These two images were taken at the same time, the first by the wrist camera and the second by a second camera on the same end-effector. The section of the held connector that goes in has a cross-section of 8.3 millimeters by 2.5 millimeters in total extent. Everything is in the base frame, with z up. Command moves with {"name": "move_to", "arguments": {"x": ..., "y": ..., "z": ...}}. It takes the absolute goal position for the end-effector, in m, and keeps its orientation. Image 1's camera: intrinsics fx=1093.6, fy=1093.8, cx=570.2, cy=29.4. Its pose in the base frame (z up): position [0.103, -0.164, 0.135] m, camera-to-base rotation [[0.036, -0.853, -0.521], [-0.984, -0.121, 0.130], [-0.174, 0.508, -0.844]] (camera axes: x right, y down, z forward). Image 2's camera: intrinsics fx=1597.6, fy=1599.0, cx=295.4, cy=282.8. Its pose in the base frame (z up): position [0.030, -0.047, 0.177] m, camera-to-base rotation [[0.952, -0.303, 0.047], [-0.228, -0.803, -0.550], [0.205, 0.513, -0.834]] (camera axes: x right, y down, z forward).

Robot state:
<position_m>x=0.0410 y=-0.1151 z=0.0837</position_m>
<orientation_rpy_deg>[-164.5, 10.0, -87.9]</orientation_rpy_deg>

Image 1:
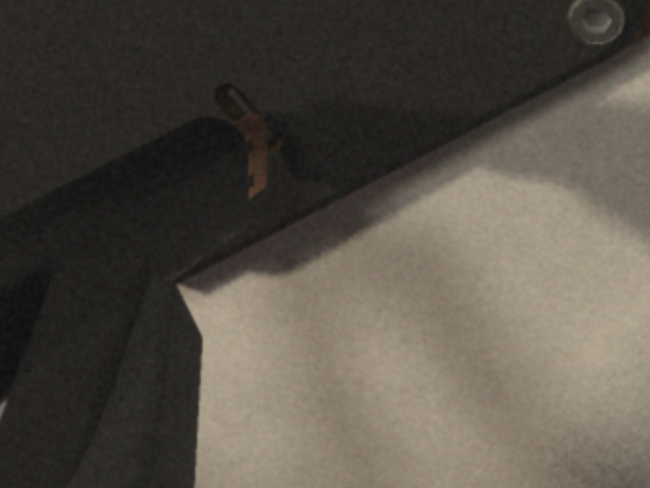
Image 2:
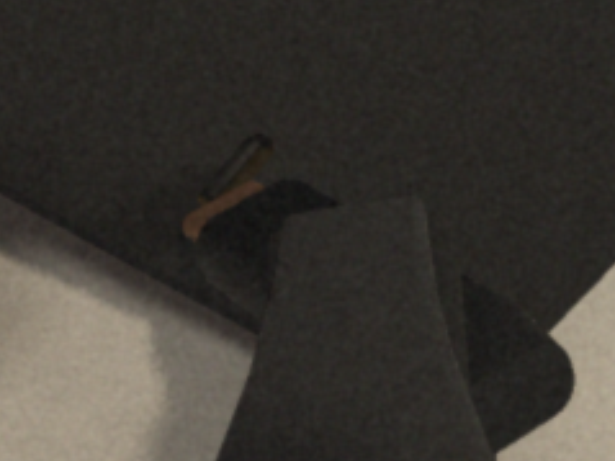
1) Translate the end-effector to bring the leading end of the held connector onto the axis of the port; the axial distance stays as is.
{"name": "move_to", "arguments": {"x": 0.0434, "y": -0.1136, "z": 0.0837}}
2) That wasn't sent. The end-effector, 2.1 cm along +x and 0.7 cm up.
{"name": "move_to", "arguments": {"x": 0.0620, "y": -0.1151, "z": 0.0907}}
